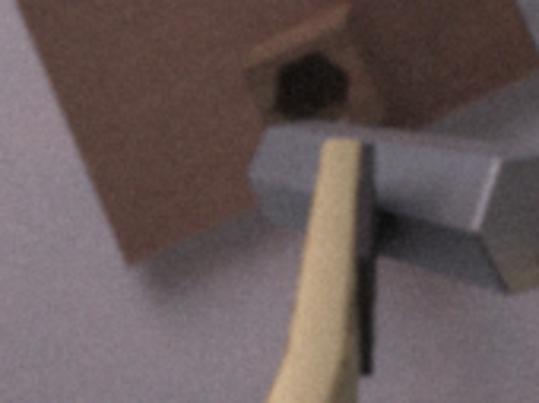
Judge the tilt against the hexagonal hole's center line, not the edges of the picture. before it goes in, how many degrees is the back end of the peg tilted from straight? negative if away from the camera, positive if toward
+24°

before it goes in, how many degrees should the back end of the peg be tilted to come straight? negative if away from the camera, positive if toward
-24°

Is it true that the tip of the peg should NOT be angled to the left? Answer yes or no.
yes

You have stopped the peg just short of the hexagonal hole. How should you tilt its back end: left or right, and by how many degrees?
Left, 25°

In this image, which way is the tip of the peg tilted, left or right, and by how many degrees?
Left, 25 degrees
